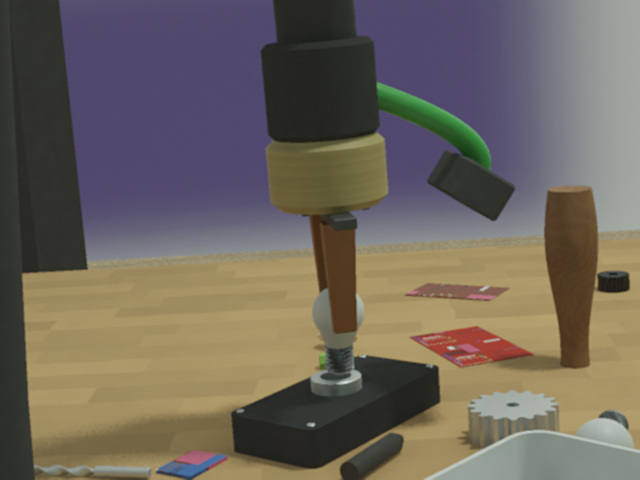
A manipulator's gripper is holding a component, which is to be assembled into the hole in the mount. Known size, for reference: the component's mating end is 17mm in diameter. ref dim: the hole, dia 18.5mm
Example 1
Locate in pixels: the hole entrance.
[335, 375]

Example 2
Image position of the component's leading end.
[339, 368]

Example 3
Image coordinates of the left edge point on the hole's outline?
[319, 376]

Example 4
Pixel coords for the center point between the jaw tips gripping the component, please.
[339, 324]

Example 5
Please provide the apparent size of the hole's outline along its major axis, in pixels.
32

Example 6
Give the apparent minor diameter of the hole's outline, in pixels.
9

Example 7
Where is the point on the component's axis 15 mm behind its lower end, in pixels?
[339, 345]

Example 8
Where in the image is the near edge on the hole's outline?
[336, 380]

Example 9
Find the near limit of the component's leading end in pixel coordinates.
[340, 374]

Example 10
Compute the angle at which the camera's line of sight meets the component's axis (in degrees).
62

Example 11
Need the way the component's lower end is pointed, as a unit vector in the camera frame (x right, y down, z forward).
[0.03, 0.93, 0.37]

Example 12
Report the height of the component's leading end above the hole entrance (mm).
4.2

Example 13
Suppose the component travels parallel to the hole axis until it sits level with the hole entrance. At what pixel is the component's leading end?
[340, 375]

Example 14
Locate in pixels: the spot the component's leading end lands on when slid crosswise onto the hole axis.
[335, 368]

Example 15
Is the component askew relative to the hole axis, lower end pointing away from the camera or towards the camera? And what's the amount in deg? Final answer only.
11° away

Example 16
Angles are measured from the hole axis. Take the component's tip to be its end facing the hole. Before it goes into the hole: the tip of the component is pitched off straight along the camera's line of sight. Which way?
Away from the lens

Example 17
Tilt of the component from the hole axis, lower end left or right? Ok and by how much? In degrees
2° left

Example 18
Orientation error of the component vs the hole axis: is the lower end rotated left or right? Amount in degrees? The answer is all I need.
2° left

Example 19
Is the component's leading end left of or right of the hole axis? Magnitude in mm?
2.6 mm right

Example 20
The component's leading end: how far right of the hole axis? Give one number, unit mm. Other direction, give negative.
2.6
